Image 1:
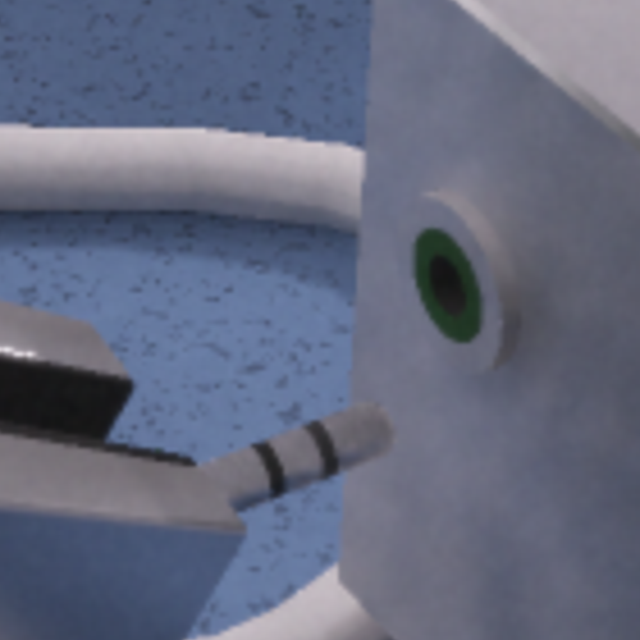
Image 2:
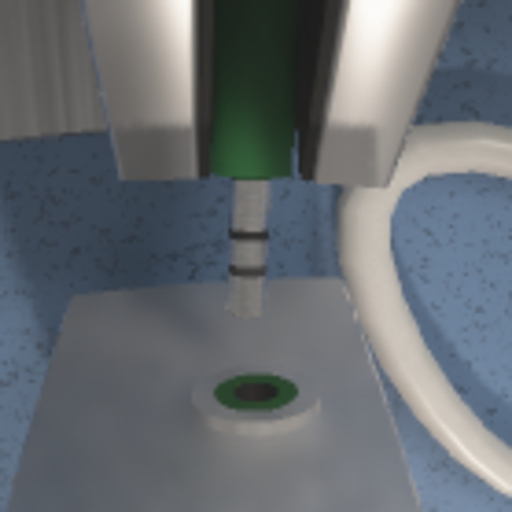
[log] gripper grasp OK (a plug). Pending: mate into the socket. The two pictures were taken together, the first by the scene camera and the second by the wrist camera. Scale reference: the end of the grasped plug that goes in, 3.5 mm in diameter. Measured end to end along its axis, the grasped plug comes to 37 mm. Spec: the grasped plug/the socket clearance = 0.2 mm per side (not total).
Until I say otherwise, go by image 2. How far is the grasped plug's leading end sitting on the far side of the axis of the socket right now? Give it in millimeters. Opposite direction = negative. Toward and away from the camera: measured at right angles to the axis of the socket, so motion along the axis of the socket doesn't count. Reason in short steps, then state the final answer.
Image 2: tip at (246, 314), socket at (256, 392)
Image 1: tip at (385, 424), socket at (447, 285)
Let g be the gap along the axis, d the offset away from image 2's camera, and s the offset to the right in image 2
s ≈ -0.5 mm
In image 2 it looks 7.7 mm out along the axis: 0.89 g + 0.47 d = 7.7
In image 1 it looks 6.6 mm across the axis (down is positive): 0.71 d - 0.7 s = 6.6
Solving: g = 4.0 mm, d = 8.8 mm
Final answer: 8.8
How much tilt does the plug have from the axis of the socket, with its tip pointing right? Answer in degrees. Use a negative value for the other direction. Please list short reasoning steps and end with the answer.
Tip at (246, 314)
20 mm back along its center line: (252, 109)
If it were straight, that would be at (232, 112)
The difference has a component of 20.1 px right
At about 12.29 px/mm, that's 20.1 / 12.29 = 1.6 mm
Its back end leans asin(1.6 / 20) = 5° that way, so its tip points left
Final answer: -5
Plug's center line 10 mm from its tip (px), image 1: (238, 481)
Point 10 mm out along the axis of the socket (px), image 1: (306, 337)
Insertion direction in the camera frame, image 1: [0.81, -0.27, 0.52]
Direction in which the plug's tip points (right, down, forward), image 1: [0.86, -0.29, 0.42]
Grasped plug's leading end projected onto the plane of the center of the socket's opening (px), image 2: (248, 351)
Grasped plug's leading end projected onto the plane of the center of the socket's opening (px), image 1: (441, 402)
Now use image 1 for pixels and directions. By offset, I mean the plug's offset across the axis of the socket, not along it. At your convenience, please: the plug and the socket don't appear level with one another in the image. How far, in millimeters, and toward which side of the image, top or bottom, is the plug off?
Toward the bottom, 6.5 mm
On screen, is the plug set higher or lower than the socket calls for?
lower
